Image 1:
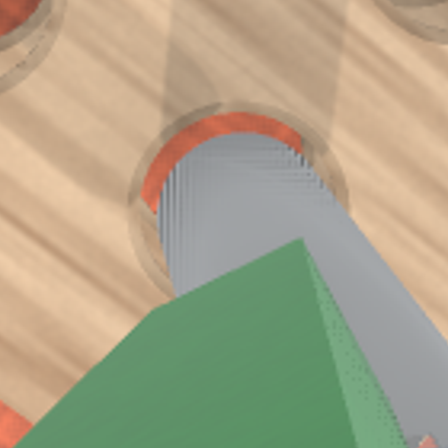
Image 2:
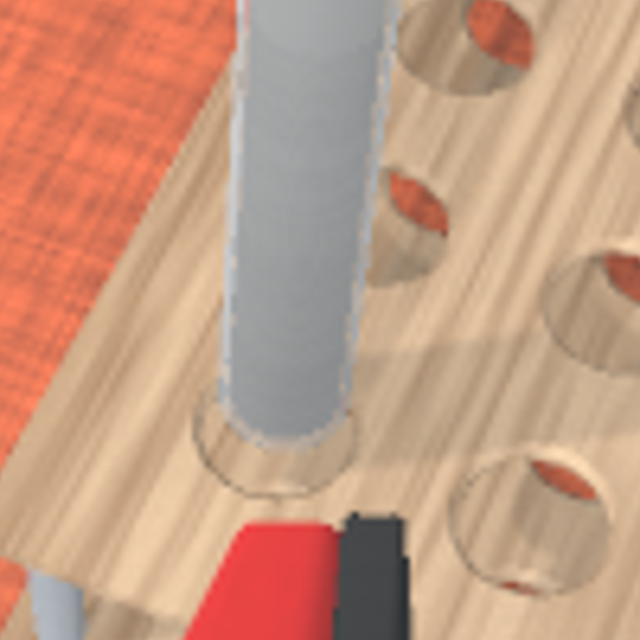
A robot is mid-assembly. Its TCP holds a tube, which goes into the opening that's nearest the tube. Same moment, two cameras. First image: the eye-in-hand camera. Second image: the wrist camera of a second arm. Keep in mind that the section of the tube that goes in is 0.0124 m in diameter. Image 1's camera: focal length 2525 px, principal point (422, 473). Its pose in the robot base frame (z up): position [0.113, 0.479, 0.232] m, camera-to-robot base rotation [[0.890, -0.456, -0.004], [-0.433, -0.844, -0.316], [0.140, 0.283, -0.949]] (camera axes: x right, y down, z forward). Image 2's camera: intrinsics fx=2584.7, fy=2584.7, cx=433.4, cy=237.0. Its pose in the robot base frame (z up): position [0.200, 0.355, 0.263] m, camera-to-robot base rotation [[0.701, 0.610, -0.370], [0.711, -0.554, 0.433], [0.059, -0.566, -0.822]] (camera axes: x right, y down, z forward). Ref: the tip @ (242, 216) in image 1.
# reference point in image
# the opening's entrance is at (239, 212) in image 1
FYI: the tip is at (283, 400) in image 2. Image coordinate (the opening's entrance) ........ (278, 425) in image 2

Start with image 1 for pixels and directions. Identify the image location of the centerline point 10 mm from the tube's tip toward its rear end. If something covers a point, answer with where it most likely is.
(253, 238)
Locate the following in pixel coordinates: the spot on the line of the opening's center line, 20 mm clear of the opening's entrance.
(260, 268)
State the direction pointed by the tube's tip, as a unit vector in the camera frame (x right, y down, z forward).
[-0.15, -0.25, 0.96]
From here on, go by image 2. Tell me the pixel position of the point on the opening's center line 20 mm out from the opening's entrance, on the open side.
(280, 312)
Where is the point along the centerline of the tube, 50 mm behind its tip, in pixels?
(312, 73)
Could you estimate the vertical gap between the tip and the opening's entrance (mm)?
4.2 mm
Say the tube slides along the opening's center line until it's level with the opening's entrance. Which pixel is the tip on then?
(282, 423)
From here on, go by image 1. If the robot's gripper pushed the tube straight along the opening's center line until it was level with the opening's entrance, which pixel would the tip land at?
(237, 205)
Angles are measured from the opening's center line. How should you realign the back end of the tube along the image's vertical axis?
Tilt it down
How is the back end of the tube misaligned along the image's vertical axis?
Tilted up
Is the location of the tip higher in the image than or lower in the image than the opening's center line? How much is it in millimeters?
higher, 0.5 mm
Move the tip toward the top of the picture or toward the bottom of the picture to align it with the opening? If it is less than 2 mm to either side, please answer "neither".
neither
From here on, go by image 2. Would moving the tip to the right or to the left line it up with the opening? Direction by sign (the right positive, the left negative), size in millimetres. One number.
-0.5
